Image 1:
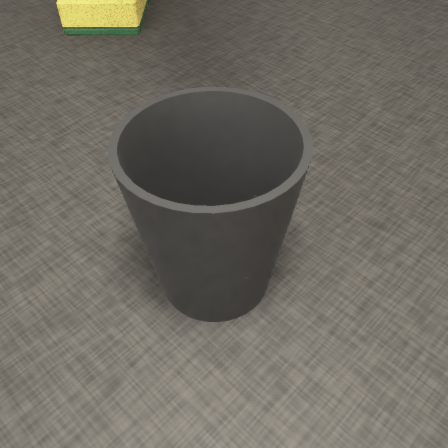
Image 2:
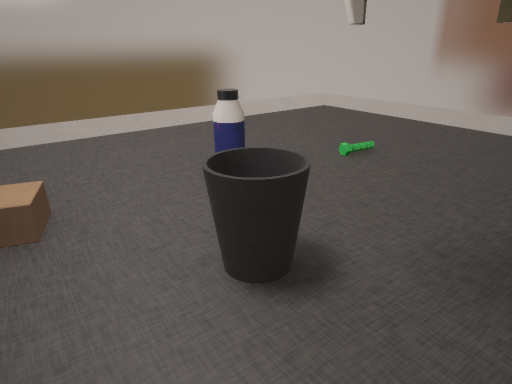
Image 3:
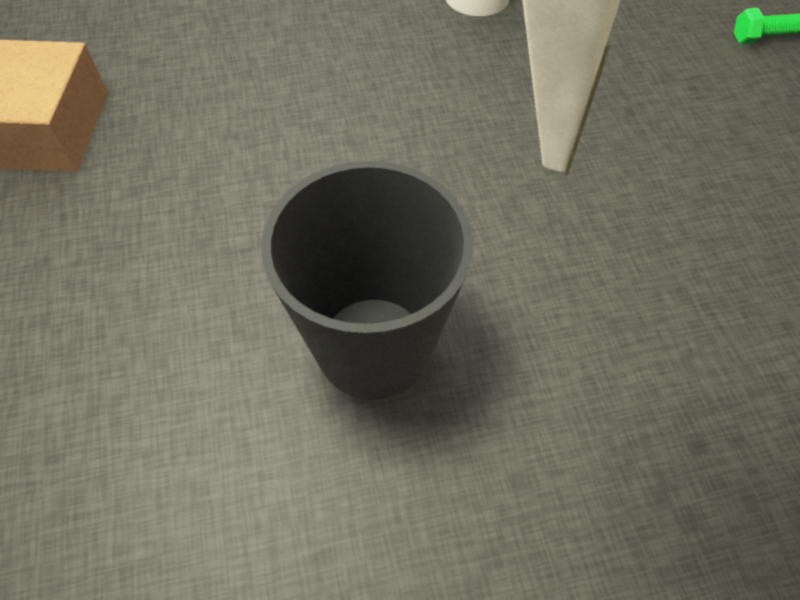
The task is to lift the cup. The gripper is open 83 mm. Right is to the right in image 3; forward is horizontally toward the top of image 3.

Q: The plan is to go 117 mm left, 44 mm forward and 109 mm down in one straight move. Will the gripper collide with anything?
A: Yes.
